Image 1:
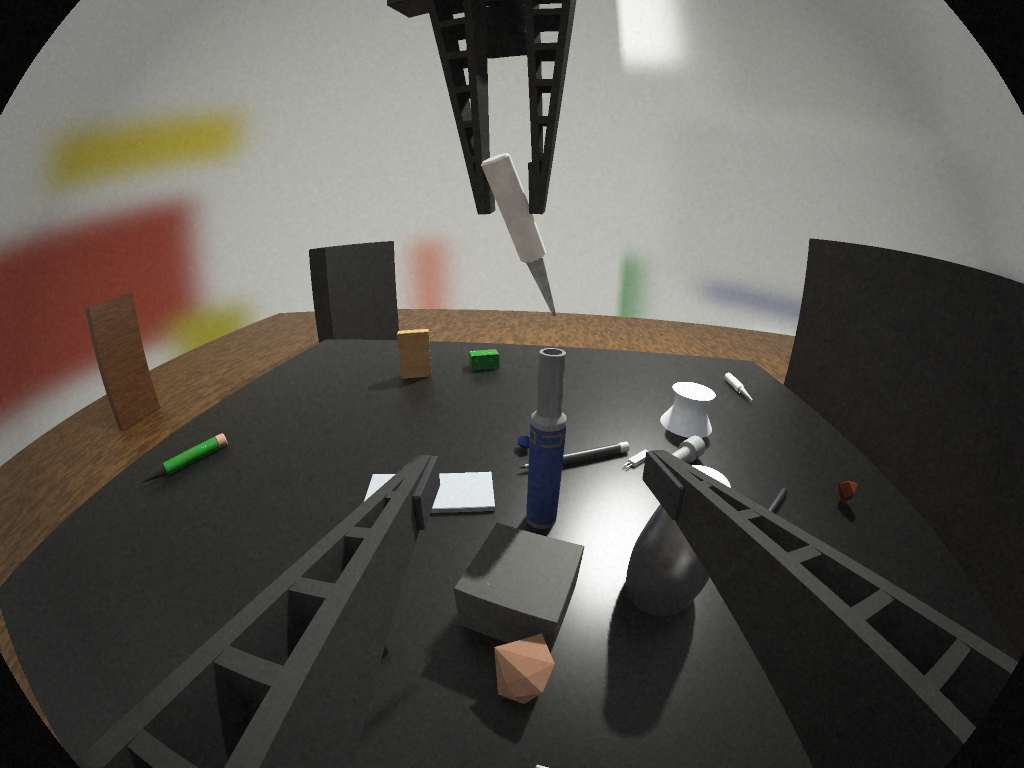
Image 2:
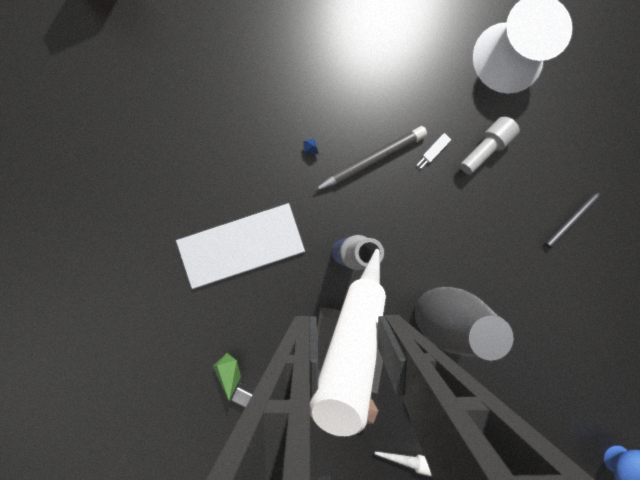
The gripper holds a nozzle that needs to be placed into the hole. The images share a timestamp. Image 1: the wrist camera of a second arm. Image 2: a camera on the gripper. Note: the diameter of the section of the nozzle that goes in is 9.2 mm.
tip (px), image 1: (554, 315)
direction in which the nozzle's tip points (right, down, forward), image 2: [0.26, -0.40, 0.88]

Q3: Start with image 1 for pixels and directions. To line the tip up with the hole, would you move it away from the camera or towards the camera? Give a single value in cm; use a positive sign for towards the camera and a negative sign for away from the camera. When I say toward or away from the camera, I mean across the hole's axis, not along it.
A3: 0.10

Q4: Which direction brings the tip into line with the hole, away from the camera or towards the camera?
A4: towards
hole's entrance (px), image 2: (369, 253)
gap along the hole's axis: 2.06 cm

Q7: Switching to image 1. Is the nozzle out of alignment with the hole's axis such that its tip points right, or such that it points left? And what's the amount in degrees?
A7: 17.9° right

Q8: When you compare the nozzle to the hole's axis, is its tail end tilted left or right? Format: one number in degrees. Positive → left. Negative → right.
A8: 17.9
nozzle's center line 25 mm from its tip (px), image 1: (540, 276)
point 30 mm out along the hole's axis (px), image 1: (555, 298)
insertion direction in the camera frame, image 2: [-0.01, 0.01, 1.00]

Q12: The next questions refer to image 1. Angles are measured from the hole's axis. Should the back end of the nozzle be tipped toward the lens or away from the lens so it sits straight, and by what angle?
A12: Away from the lens, 24.0°

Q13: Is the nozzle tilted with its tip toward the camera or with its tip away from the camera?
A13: It's tilted 24.0° with its tip away from the camera.
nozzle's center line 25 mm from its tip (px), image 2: (370, 278)
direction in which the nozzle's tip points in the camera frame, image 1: [0.34, 0.67, 0.66]
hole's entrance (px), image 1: (552, 351)
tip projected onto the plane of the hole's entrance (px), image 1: (552, 351)
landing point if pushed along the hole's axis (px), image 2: (369, 250)
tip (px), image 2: (377, 251)
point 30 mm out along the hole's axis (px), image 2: (381, 253)
